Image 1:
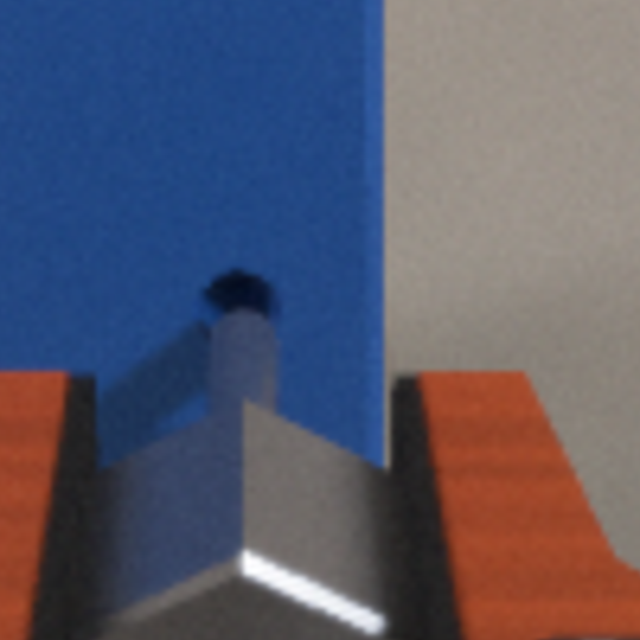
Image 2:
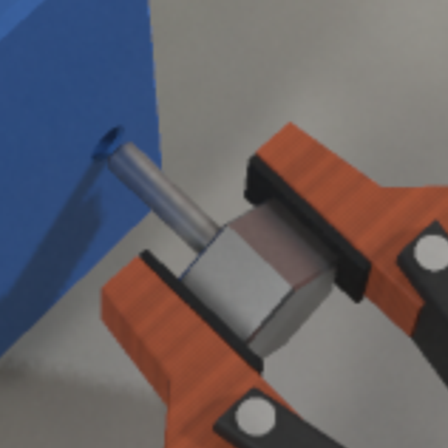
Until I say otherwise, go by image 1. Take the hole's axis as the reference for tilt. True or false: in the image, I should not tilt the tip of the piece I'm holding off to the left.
False
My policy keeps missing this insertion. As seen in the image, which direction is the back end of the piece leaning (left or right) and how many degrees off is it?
Left, 3 degrees
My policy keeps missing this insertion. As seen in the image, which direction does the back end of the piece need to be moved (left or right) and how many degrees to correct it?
Right, 3 degrees
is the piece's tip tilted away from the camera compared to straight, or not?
no
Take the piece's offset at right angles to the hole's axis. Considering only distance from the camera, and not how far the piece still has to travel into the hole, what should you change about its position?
Move it closer to the camera
